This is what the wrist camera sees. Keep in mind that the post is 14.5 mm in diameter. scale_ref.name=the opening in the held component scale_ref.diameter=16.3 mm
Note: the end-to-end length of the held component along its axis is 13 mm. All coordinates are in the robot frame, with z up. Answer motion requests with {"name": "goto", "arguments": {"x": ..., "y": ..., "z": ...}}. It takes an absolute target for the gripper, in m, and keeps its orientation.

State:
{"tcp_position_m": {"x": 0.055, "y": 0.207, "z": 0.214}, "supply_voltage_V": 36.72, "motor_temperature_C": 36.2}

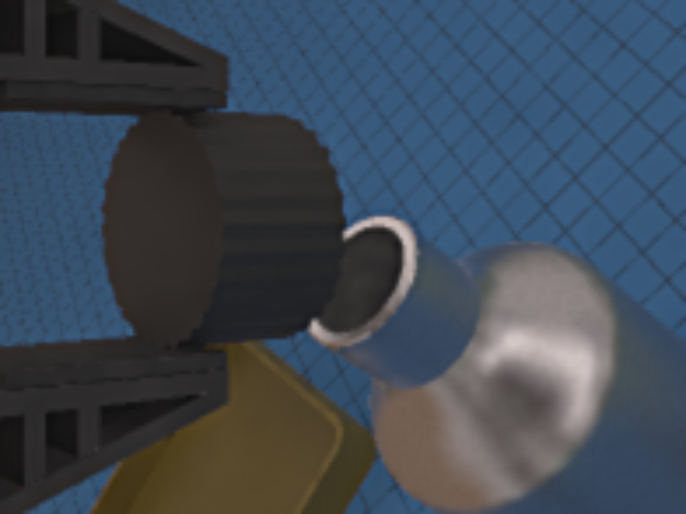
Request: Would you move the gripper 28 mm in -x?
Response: {"name": "goto", "arguments": {"x": 0.027, "y": 0.207, "z": 0.214}}
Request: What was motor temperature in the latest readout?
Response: 36.2 C
